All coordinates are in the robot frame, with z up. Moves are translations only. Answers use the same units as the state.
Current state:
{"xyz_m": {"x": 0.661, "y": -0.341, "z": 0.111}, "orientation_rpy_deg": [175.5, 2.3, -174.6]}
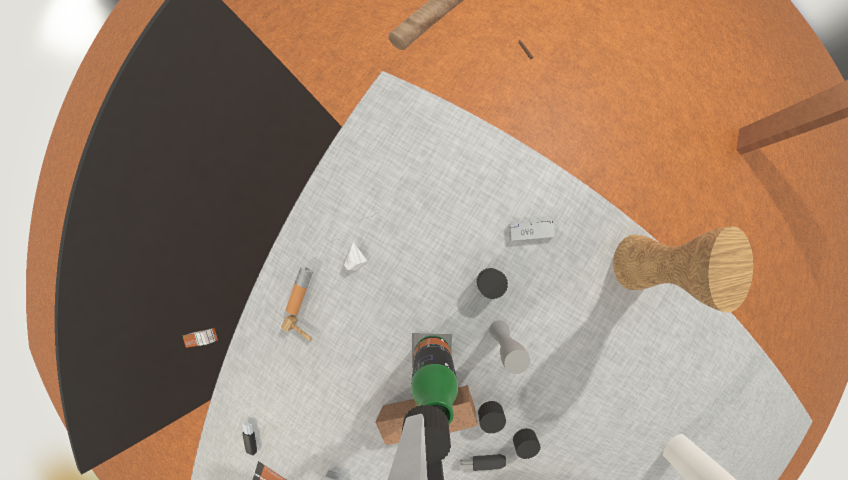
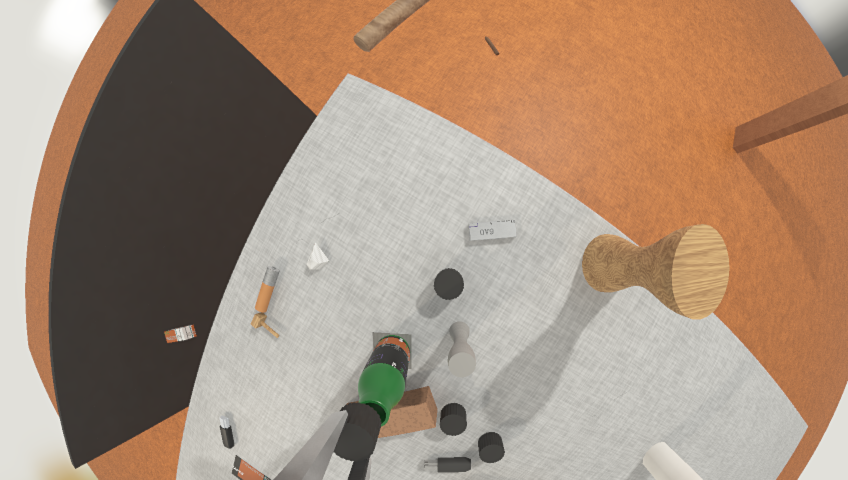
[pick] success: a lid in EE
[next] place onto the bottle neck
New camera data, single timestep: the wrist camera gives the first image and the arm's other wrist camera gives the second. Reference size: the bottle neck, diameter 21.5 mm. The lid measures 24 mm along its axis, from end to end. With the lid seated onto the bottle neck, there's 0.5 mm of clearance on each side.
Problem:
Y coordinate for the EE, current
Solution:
-0.341
